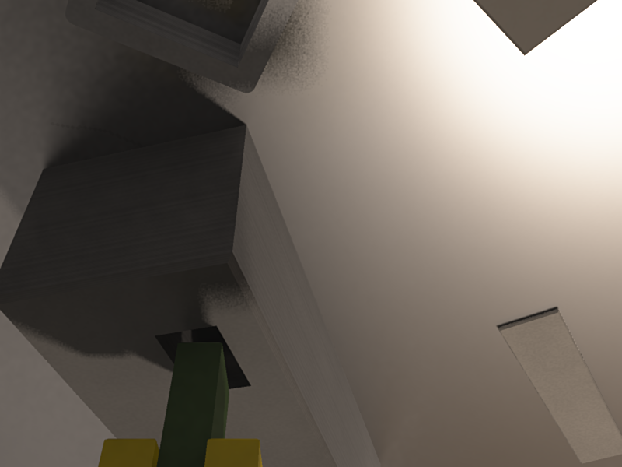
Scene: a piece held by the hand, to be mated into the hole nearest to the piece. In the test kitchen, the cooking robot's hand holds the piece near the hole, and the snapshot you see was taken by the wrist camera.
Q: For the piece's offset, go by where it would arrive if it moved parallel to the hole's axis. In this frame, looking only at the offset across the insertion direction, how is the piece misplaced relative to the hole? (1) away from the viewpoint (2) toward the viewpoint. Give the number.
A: 2
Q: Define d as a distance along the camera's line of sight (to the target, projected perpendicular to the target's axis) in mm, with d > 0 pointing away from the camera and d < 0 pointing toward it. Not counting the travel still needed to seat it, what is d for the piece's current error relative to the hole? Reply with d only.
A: -1.7
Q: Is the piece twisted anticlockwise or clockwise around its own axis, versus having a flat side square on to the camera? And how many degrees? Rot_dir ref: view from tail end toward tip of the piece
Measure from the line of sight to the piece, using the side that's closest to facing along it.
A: 10 degrees anticlockwise
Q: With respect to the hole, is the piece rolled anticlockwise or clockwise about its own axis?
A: clockwise
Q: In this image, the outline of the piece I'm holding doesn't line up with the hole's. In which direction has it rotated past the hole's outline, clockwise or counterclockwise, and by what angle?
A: Clockwise, 15°.
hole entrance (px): [204, 362]
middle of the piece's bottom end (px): [205, 365]
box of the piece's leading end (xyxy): [183, 342, 225, 387]
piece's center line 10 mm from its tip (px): [199, 411]
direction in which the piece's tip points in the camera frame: [0.00, -0.70, 0.72]
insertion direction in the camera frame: [0.00, -0.70, 0.71]
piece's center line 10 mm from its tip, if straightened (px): [199, 412]
